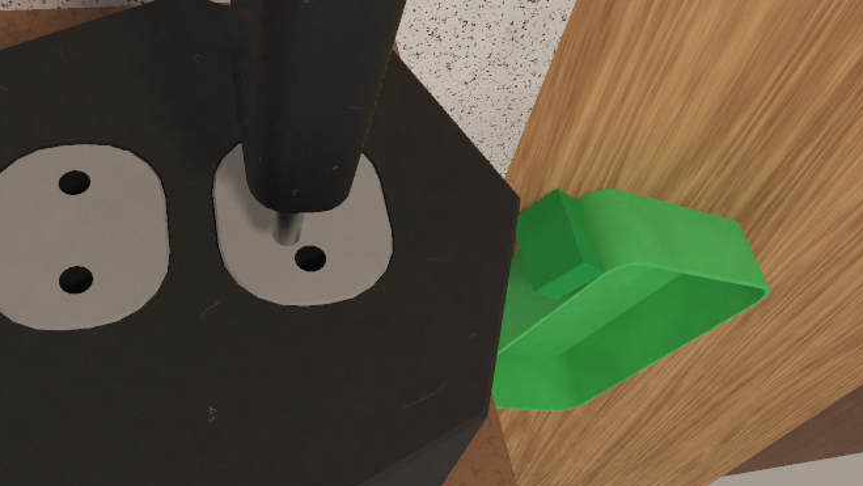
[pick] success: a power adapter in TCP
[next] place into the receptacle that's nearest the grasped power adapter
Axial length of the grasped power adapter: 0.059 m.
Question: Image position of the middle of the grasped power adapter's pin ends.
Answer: (278, 183)

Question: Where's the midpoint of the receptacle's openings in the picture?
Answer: (302, 211)

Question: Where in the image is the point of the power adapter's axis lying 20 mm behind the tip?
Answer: (290, 96)

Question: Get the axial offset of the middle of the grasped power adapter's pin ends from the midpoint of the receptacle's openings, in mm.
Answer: 8

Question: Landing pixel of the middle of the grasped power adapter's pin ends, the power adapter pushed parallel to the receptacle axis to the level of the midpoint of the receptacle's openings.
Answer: (277, 213)

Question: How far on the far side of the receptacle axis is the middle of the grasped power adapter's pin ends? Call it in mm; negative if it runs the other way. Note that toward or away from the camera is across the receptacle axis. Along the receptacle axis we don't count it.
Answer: -1

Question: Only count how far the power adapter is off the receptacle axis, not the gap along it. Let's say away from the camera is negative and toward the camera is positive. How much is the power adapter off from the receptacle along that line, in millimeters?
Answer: +1 mm

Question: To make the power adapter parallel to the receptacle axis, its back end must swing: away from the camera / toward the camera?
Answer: away

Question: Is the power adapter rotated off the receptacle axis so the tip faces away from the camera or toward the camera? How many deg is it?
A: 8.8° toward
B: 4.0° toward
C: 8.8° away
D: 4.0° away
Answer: D

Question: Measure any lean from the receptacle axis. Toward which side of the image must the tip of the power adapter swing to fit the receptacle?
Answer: Right

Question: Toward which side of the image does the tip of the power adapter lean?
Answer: Left
